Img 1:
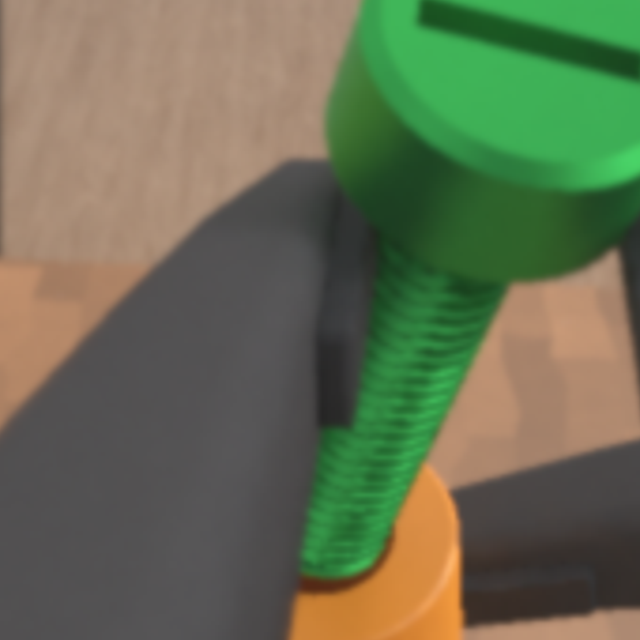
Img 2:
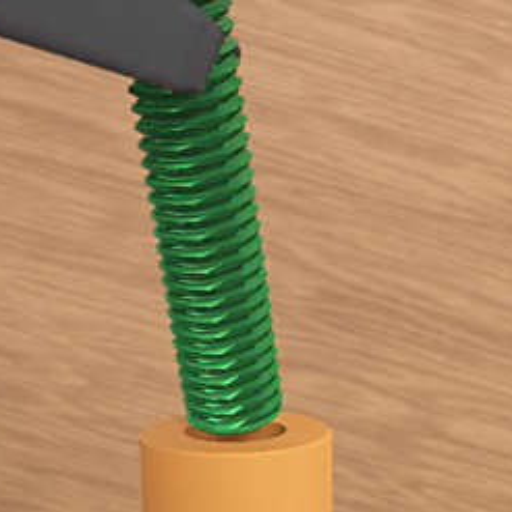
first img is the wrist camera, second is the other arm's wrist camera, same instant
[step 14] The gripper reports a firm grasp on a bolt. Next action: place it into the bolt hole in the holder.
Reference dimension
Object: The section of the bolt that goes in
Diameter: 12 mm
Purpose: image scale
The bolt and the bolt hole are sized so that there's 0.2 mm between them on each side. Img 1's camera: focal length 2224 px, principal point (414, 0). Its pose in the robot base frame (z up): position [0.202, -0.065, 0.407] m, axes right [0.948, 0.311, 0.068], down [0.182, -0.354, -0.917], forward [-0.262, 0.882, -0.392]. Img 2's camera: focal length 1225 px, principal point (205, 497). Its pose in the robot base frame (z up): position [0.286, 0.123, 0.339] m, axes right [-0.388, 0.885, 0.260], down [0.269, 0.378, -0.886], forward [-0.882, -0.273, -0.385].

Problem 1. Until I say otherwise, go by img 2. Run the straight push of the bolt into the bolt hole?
No. Tilt the bolt's back end 7° right and 16° farther from the camera, pivoting on its tip. Then slide it straight in.
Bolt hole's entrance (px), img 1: (322, 534)
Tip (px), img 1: (321, 517)
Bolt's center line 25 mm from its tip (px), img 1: (394, 352)
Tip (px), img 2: (235, 412)
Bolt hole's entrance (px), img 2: (235, 430)
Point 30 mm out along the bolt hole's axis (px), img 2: (230, 171)
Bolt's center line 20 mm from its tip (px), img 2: (211, 254)
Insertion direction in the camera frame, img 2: [0.02, 0.96, 0.28]
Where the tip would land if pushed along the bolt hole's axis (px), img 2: (235, 430)
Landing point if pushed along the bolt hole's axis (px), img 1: (322, 533)

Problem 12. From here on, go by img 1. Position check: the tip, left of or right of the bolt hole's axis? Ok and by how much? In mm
0.0 mm
